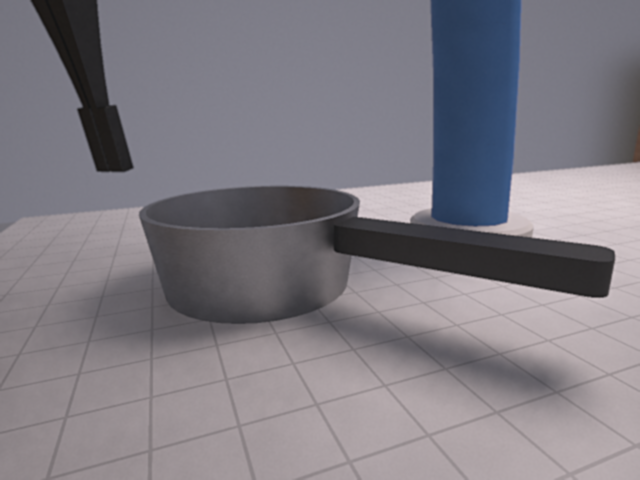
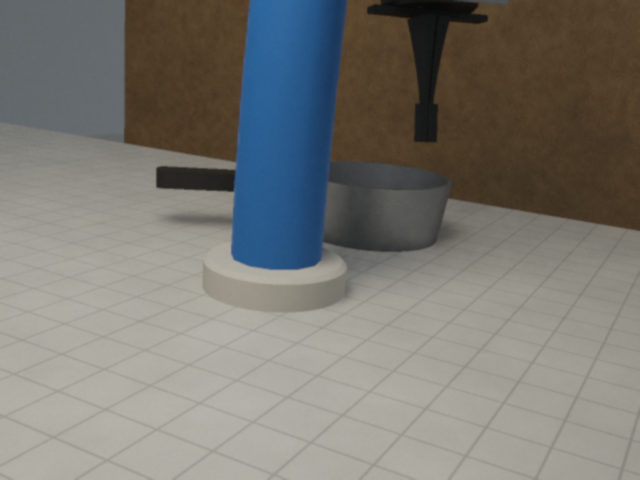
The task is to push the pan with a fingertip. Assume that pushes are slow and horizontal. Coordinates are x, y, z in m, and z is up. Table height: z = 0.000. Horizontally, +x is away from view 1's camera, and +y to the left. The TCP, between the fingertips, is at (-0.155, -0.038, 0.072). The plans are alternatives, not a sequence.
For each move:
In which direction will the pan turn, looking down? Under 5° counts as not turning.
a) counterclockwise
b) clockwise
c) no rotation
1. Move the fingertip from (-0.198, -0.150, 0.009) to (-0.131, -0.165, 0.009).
a
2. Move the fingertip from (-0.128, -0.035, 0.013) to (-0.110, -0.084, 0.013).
b
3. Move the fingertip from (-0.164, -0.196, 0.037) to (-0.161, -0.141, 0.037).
b
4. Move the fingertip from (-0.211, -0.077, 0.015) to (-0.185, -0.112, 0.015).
a
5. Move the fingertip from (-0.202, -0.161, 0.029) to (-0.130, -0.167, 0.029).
a
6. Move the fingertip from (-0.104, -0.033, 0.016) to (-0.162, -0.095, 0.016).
a
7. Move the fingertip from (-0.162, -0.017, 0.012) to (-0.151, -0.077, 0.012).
c
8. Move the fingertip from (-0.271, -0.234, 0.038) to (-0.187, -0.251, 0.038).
a
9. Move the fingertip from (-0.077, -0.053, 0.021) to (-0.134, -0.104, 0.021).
c
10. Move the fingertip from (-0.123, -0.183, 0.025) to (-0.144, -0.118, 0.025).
c
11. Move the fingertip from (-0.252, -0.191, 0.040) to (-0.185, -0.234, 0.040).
a
